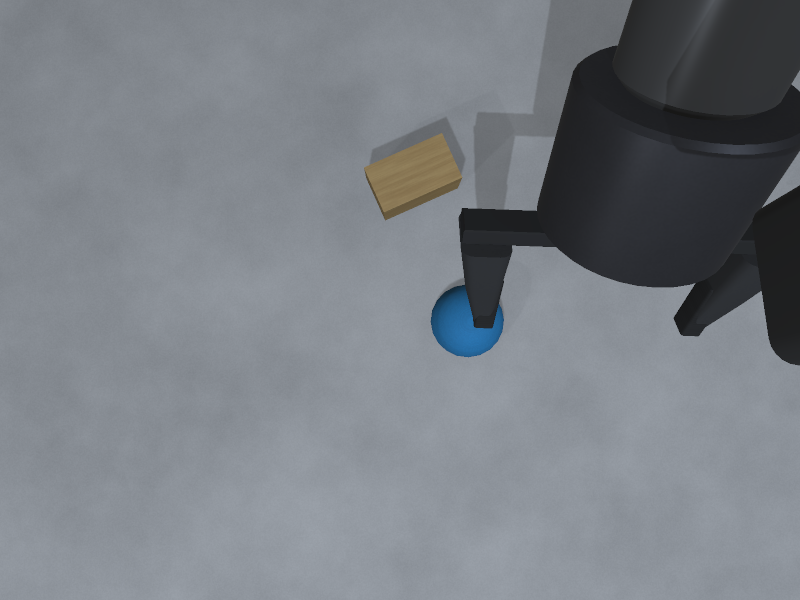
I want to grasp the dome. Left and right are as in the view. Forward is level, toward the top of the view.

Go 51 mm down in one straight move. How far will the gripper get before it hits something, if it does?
About 31 mm
